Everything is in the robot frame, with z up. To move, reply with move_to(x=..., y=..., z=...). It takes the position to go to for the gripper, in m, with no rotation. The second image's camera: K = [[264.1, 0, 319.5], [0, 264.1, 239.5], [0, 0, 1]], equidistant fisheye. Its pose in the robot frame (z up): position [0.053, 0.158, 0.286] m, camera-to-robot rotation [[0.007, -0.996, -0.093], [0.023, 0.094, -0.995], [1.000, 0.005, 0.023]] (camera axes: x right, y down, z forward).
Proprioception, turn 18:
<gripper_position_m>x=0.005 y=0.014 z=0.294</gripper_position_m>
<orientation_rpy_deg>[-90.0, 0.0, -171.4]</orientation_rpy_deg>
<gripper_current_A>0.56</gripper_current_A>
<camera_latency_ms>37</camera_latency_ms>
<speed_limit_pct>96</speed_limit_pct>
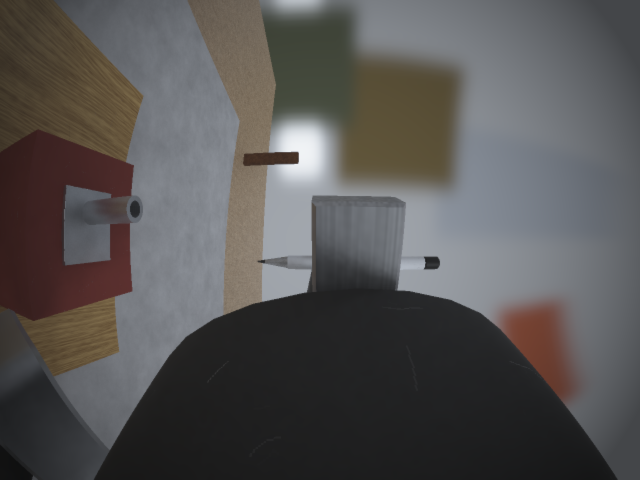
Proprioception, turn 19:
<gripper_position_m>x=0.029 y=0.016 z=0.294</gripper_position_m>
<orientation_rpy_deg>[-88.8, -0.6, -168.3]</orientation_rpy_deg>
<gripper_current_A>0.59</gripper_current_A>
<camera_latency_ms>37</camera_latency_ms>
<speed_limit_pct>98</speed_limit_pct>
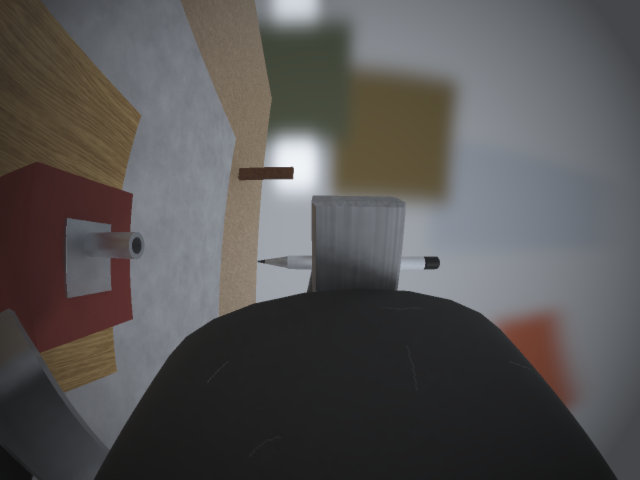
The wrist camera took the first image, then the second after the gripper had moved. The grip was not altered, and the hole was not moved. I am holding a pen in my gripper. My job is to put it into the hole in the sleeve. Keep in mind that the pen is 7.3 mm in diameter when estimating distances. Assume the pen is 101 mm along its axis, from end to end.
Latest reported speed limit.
98%
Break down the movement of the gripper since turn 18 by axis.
x=0.024 y=0.002 z=0.000
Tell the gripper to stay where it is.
move_to(x=0.029, y=0.016, z=0.294)
